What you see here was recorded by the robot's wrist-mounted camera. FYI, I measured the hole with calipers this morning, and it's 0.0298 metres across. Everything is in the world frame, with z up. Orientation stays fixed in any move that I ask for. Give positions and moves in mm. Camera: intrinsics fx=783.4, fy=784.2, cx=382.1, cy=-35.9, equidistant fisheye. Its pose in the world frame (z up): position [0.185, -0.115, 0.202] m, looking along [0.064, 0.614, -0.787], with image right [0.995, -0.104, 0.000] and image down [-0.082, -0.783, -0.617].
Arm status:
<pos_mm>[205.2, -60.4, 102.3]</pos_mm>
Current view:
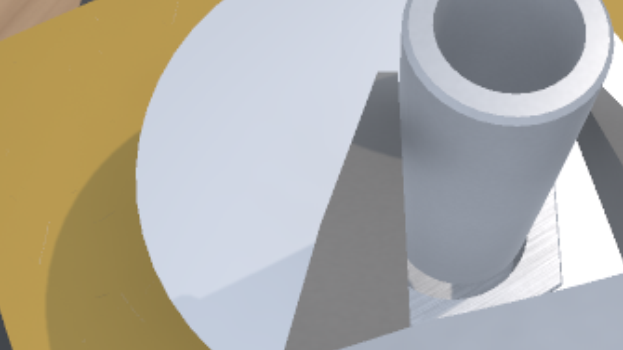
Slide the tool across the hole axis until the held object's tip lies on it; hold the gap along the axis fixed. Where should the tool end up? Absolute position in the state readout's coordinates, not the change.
[204.4, -59.0, 102.3]
